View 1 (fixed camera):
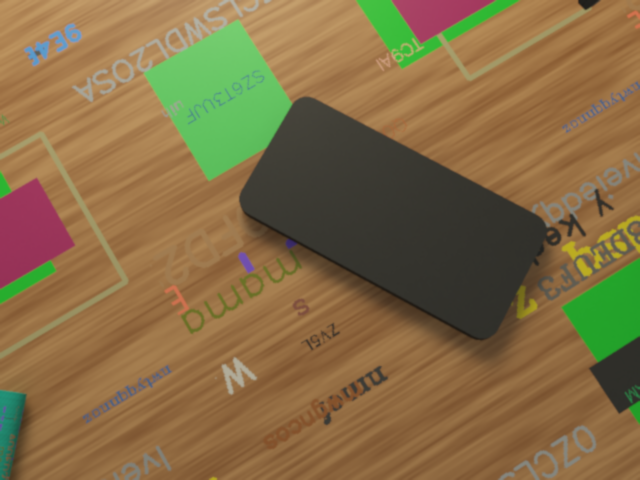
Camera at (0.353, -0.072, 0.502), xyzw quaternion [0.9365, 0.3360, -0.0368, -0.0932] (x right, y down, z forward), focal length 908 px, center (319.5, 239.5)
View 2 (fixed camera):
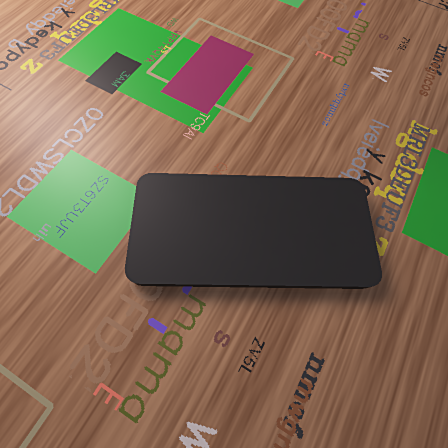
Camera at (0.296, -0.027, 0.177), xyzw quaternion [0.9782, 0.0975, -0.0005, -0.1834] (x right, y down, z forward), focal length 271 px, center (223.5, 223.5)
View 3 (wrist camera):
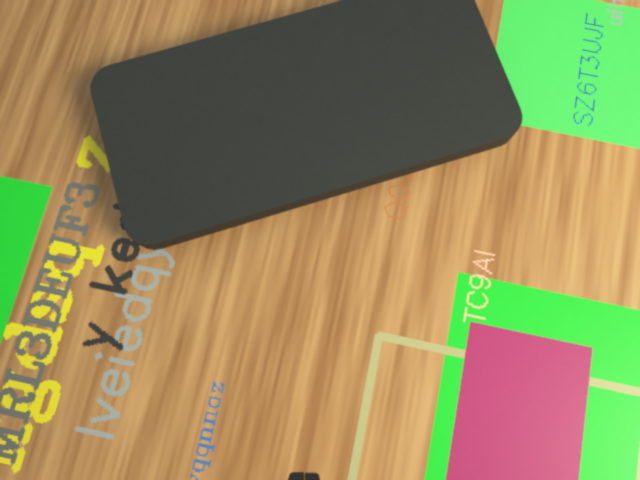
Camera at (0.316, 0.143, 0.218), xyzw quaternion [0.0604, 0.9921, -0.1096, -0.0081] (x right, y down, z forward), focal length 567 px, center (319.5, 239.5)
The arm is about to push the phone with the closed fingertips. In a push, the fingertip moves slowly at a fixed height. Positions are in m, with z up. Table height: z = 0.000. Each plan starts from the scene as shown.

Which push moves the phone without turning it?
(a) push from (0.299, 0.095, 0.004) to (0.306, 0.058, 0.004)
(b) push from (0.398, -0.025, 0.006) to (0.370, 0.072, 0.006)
(a)
